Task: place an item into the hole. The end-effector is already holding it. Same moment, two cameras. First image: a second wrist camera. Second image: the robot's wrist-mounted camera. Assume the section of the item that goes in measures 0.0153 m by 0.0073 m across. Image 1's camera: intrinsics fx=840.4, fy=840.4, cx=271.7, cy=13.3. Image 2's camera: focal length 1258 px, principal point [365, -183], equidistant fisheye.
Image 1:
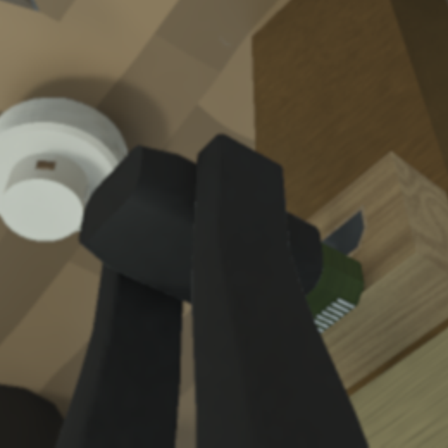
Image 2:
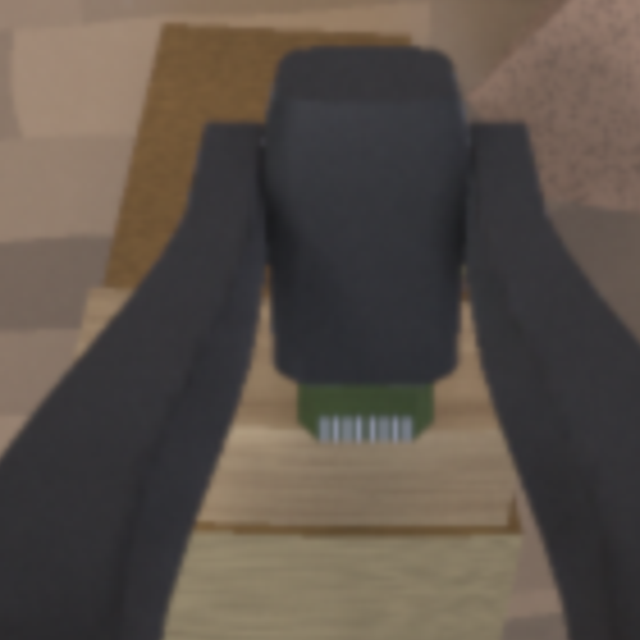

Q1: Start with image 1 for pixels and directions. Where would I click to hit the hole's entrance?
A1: [333, 248]
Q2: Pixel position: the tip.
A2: [335, 303]
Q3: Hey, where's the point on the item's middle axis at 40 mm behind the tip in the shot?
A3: [142, 209]
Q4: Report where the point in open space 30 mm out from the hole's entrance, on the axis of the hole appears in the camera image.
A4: [211, 167]
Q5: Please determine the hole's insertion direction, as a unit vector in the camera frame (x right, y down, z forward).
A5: [0.73, 0.57, 0.36]
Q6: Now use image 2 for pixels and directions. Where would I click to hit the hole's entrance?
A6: [366, 357]
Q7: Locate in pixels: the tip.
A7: [365, 420]
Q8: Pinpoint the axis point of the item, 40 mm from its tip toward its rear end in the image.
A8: [365, 125]
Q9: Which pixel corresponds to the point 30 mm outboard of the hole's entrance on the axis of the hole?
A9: [384, 147]
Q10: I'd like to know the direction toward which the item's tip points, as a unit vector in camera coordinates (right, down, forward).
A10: [0.00, 0.96, 0.29]
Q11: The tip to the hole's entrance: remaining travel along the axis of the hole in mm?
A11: 0.7 mm
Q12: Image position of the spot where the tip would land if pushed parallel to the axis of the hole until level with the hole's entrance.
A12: [365, 424]
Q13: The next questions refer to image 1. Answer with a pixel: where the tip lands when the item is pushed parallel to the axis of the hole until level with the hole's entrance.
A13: [338, 305]
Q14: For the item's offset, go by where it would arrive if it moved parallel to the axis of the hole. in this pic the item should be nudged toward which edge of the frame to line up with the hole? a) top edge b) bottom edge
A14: a
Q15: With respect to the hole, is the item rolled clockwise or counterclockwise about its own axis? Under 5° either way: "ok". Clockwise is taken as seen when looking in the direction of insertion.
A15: ok
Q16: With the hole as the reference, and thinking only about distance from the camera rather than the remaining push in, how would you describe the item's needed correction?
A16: Further from the camera
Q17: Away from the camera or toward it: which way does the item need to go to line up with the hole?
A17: away
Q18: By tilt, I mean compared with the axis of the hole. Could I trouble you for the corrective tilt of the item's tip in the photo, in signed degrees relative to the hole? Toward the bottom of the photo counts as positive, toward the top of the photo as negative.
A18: +5°
